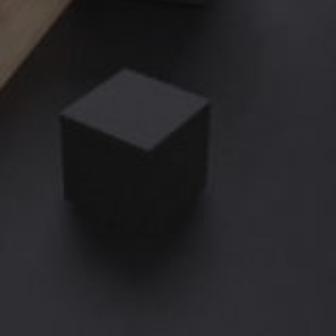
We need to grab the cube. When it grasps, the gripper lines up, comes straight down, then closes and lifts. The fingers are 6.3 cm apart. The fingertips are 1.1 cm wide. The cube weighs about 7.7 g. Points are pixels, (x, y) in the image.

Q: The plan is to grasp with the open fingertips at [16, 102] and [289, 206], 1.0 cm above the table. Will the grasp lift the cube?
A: Yes
